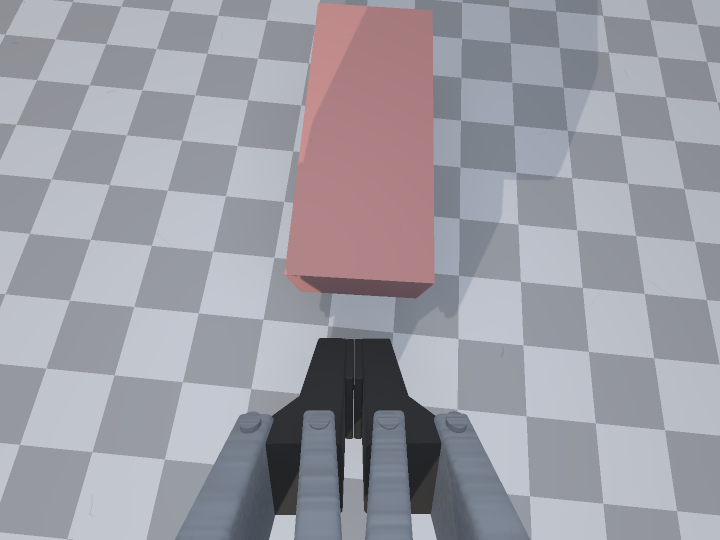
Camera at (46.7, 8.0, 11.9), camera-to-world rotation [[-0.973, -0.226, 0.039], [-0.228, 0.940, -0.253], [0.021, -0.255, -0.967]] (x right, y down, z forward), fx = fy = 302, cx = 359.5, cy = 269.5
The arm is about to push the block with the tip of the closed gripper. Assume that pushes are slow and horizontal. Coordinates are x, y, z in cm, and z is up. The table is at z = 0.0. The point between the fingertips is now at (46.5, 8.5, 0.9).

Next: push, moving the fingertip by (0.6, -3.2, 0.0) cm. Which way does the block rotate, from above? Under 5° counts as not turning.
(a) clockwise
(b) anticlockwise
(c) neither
c

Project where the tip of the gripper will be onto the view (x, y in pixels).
(359, 276)

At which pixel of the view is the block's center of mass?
(366, 149)

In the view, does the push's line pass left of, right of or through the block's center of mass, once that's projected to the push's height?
Through it
